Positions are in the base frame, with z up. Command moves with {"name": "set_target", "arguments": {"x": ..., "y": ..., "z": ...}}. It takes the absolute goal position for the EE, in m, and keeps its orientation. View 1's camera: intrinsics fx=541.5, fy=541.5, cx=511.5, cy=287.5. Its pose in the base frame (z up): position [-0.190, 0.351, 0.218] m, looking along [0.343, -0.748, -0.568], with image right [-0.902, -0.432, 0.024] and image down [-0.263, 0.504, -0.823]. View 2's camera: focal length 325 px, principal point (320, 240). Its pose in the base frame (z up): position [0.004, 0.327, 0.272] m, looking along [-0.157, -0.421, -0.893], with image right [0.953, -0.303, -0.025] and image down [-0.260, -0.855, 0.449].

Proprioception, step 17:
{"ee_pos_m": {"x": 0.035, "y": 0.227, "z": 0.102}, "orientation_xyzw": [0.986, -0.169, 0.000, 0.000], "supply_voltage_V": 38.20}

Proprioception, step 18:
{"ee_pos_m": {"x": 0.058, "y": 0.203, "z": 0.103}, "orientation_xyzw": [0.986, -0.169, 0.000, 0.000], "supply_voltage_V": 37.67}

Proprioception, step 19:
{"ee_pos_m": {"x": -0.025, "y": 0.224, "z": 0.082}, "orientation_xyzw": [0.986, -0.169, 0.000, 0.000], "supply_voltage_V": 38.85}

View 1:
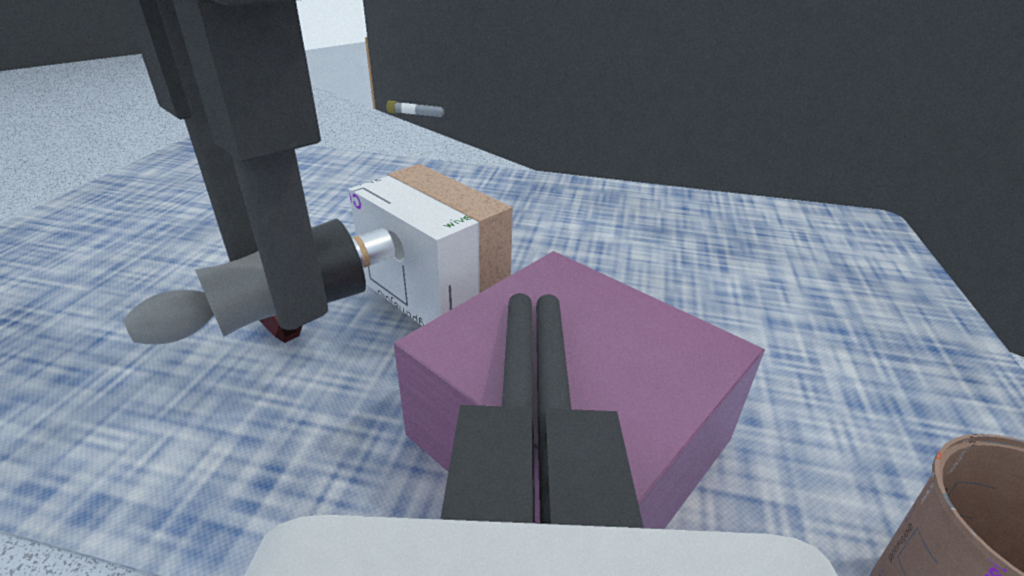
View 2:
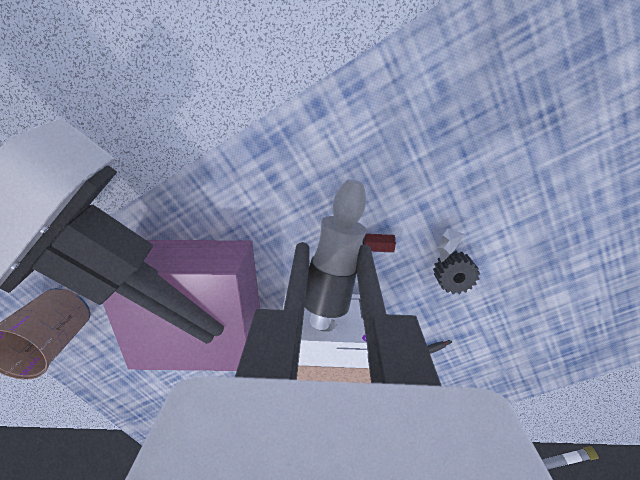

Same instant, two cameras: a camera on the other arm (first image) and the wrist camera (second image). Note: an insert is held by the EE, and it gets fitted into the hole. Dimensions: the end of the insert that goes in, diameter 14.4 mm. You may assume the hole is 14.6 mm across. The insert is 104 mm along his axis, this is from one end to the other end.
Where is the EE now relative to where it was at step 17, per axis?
{"x": -0.060, "y": -0.003, "z": -0.020}
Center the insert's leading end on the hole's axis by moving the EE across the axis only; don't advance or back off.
{"name": "set_target", "arguments": {"x": -0.021, "y": 0.223, "z": 0.076}}
